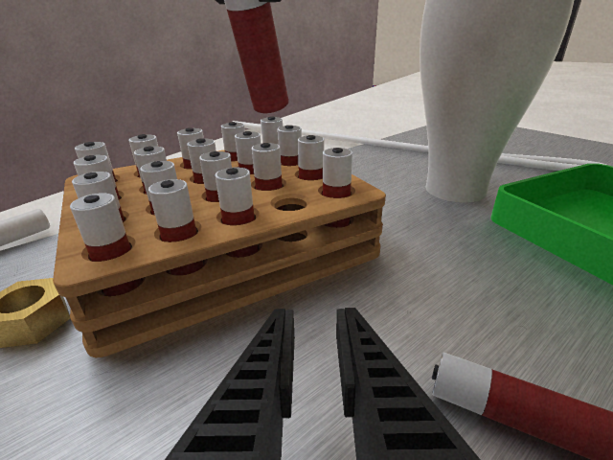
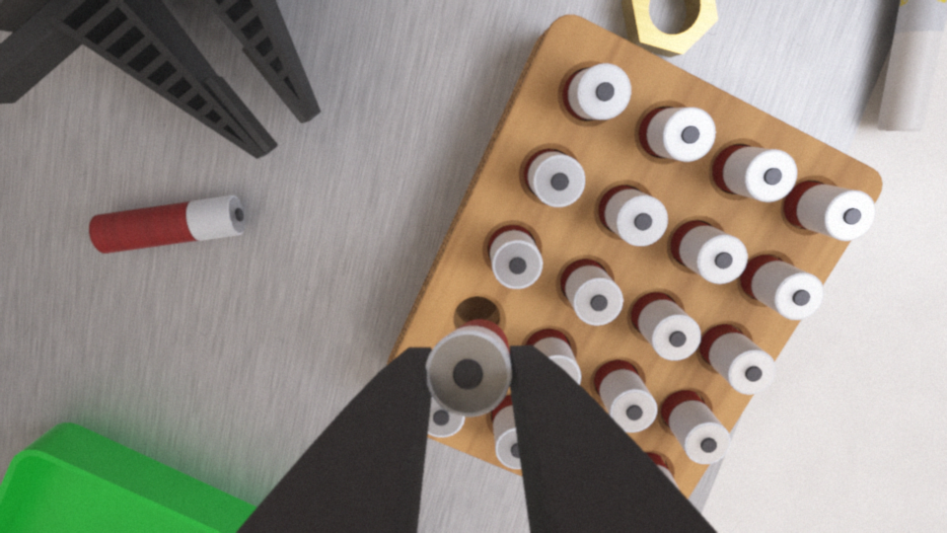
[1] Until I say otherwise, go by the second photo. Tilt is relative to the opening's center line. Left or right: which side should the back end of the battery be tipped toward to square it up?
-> Right

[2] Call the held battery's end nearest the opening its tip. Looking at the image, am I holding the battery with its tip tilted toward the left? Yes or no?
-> No

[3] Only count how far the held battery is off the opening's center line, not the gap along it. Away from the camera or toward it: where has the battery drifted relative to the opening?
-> Toward it

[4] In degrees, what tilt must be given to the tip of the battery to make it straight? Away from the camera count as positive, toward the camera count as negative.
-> -17°

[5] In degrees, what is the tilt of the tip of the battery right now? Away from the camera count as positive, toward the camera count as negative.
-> +17°

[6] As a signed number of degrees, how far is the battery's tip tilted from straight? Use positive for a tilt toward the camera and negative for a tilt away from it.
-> -17°
